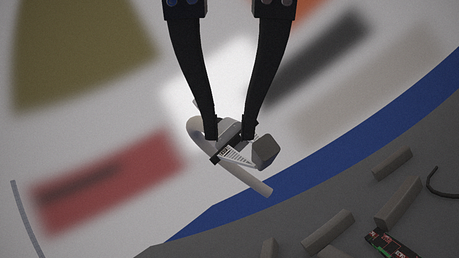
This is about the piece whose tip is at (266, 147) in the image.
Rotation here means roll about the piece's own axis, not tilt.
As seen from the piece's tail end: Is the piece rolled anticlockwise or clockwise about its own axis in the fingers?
anticlockwise

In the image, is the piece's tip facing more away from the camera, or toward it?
toward

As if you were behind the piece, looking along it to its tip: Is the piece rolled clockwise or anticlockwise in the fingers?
anticlockwise

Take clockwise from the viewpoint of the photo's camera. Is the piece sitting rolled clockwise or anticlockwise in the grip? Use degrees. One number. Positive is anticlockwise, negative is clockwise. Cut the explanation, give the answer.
-10
